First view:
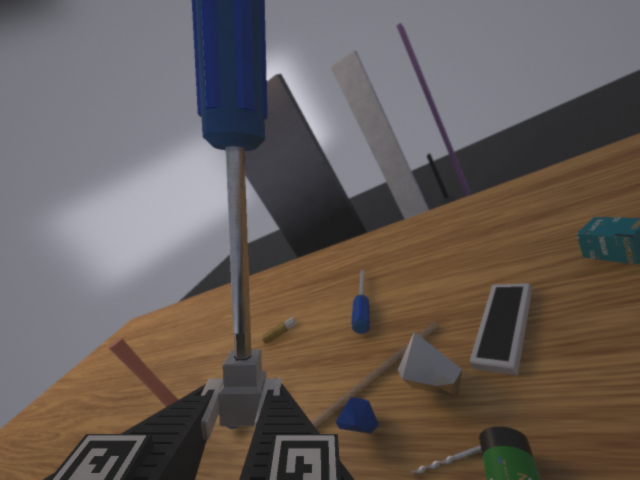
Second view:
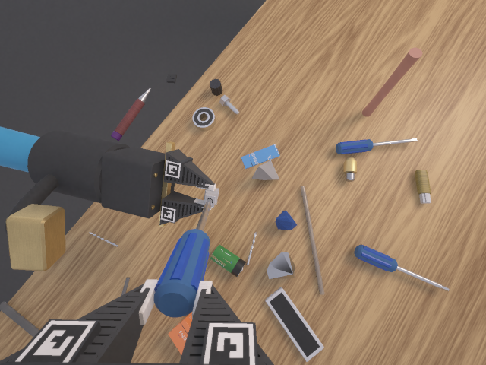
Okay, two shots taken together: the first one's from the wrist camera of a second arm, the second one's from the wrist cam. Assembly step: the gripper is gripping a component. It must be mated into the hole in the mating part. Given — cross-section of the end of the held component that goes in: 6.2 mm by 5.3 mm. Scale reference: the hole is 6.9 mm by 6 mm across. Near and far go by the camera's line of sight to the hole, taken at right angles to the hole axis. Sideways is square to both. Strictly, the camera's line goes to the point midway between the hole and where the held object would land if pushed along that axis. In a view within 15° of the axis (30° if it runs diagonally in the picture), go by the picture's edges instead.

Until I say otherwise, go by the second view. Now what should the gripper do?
It's lined up and straight, so guide it straight in.
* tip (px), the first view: (243, 356)
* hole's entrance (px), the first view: (242, 356)
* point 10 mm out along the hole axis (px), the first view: (241, 330)
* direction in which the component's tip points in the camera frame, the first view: [0.00, 0.99, 0.13]
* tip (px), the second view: (209, 201)
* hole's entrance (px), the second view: (209, 201)
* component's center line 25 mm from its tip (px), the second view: (206, 211)
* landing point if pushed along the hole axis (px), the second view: (209, 201)
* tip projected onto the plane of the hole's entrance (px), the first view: (243, 356)
